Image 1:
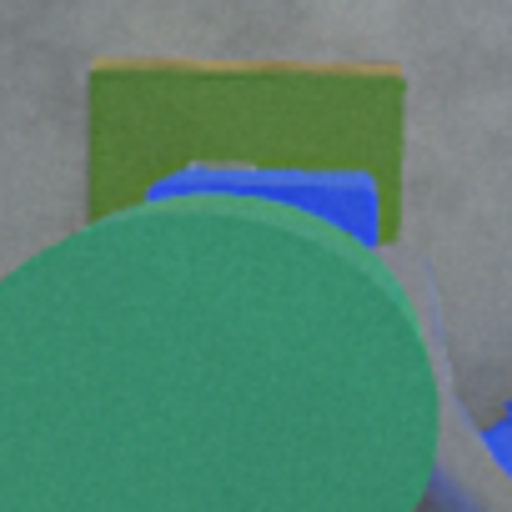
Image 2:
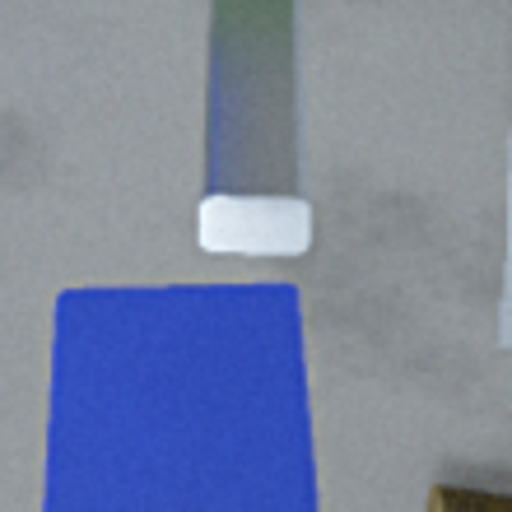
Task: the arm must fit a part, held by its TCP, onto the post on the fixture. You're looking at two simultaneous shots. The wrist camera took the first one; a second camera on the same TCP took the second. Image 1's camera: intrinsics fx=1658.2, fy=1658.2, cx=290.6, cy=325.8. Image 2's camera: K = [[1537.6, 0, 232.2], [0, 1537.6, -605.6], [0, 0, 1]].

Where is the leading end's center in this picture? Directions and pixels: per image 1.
(274, 253)
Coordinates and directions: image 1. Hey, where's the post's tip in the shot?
(213, 234)
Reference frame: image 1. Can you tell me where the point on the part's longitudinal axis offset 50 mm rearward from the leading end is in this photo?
(234, 331)
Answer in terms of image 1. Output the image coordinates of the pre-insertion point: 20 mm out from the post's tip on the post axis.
(208, 266)
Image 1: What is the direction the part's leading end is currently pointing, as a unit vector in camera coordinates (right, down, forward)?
[0.04, -0.14, 0.99]
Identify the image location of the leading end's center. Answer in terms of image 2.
(176, 349)
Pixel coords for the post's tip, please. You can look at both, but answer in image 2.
(255, 225)
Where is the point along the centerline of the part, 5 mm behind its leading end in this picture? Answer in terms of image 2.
(177, 418)
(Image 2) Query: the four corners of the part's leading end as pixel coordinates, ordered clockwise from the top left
(54, 285), (300, 278), (291, 409), (59, 417)
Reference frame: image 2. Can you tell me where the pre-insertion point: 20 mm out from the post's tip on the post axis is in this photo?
(254, 479)
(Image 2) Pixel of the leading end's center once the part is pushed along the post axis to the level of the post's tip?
(183, 222)
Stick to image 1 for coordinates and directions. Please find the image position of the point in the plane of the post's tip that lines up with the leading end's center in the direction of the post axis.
(273, 236)
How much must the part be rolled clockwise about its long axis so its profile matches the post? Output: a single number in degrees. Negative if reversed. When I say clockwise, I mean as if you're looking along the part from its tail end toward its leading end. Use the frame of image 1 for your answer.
0
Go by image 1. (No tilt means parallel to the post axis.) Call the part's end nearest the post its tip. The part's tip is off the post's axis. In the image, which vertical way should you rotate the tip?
Up
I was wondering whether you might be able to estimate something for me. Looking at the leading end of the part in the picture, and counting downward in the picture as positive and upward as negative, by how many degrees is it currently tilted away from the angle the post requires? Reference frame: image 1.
+3°
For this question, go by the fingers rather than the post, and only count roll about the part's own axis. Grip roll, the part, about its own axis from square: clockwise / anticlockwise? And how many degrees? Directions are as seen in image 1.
0°
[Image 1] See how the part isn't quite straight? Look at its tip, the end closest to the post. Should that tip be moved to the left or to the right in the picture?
Left
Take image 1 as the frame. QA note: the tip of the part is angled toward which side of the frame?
Right
